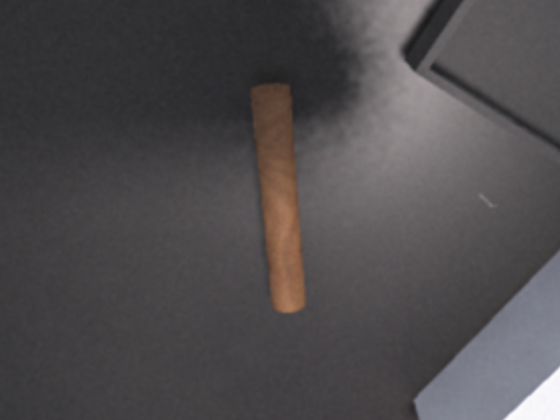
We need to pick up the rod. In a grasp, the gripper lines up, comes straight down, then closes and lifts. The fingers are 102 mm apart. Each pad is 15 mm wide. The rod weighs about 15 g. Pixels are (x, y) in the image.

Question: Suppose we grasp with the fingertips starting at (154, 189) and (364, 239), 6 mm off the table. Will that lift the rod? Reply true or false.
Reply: true
